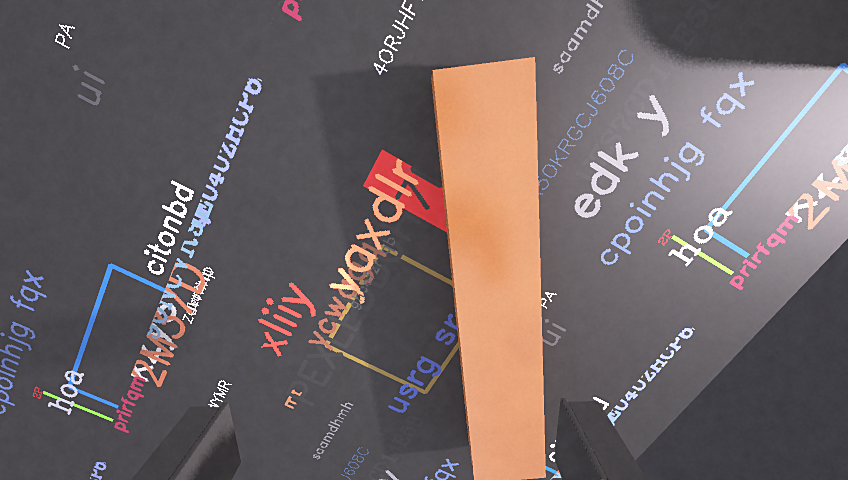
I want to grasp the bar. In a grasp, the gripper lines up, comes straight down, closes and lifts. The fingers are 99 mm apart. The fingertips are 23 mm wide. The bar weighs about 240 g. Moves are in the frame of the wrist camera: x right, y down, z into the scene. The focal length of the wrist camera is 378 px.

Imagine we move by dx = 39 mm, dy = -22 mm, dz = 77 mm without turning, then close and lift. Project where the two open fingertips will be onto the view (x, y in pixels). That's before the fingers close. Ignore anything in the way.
[386, 312] and [580, 309]

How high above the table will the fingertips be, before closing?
17 mm

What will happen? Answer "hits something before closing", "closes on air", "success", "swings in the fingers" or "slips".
success

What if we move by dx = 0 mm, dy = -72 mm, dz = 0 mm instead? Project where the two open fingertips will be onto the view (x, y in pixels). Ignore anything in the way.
[235, 199] and [556, 194]

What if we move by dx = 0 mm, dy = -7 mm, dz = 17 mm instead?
[259, 387] and [539, 383]

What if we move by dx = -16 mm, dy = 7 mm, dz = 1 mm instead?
[185, 452] and [503, 448]
